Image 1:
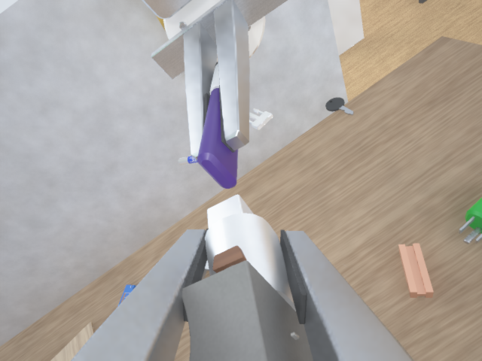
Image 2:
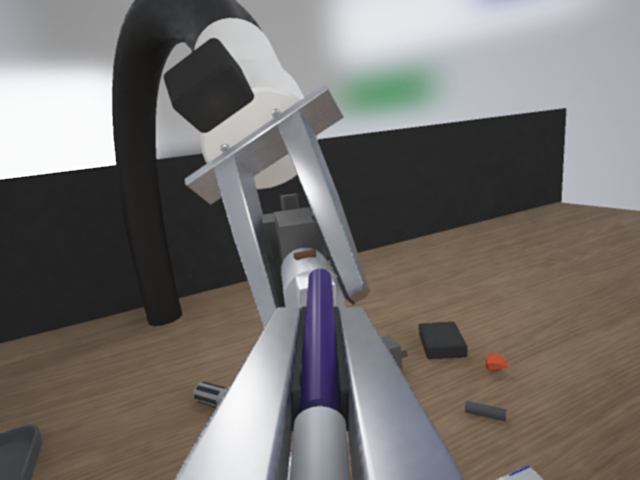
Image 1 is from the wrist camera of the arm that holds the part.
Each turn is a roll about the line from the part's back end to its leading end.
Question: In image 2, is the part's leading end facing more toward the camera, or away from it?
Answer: toward

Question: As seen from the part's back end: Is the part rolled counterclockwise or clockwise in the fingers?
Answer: counterclockwise
